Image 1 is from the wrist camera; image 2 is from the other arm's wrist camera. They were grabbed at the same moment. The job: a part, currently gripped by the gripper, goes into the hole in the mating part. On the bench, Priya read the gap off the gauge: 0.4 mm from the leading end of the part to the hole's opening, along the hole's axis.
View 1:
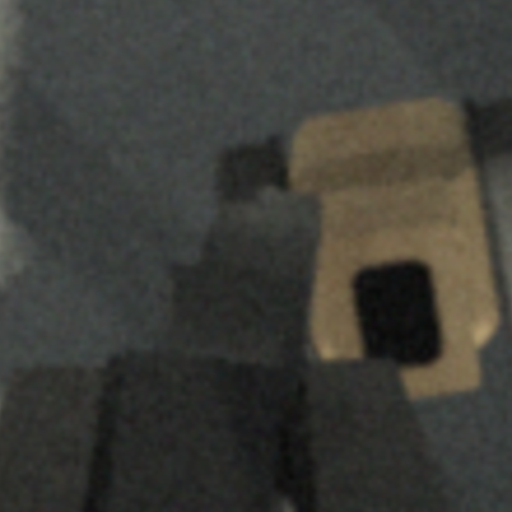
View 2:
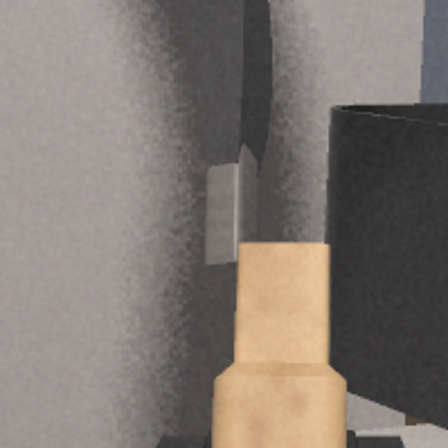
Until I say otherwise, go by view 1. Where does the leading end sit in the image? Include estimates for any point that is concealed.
(286, 239)
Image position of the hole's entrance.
(397, 315)
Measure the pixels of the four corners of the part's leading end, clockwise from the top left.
(258, 186), (325, 194), (315, 291), (248, 283)
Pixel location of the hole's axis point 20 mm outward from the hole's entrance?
(406, 445)
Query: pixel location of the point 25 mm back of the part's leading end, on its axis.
(250, 344)
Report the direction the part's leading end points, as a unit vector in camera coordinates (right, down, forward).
[0.08, -0.02, 1.00]
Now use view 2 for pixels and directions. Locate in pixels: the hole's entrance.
(285, 260)
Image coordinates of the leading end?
(230, 273)
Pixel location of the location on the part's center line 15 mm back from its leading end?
(233, 126)
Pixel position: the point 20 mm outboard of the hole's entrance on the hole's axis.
(290, 51)
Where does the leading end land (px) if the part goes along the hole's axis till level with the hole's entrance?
(230, 278)
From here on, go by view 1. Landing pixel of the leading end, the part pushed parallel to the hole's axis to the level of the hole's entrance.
(287, 236)
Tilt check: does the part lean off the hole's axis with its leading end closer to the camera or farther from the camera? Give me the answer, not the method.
farther
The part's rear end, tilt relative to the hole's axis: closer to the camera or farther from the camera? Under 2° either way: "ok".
closer
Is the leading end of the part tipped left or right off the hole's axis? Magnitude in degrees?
2.6° right
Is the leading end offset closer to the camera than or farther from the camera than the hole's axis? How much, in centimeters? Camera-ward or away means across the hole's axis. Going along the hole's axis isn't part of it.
0.4 cm closer
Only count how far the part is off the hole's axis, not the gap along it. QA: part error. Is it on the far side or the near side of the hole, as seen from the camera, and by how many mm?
Near side, 4 mm
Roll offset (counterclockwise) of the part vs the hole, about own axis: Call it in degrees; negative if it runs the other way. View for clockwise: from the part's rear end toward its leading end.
-15.3
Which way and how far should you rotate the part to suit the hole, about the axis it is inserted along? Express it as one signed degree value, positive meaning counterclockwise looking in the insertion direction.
+15.3°
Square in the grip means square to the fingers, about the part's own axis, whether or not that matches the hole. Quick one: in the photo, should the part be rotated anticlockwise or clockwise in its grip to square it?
It should be rotated anticlockwise in its grip.
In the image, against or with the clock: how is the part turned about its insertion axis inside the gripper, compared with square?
with the clock
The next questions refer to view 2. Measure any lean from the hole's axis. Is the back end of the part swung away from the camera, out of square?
Yes
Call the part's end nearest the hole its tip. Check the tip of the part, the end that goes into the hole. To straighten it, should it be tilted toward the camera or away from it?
Away from it
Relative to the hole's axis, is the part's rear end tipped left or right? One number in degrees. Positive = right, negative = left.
-1.5
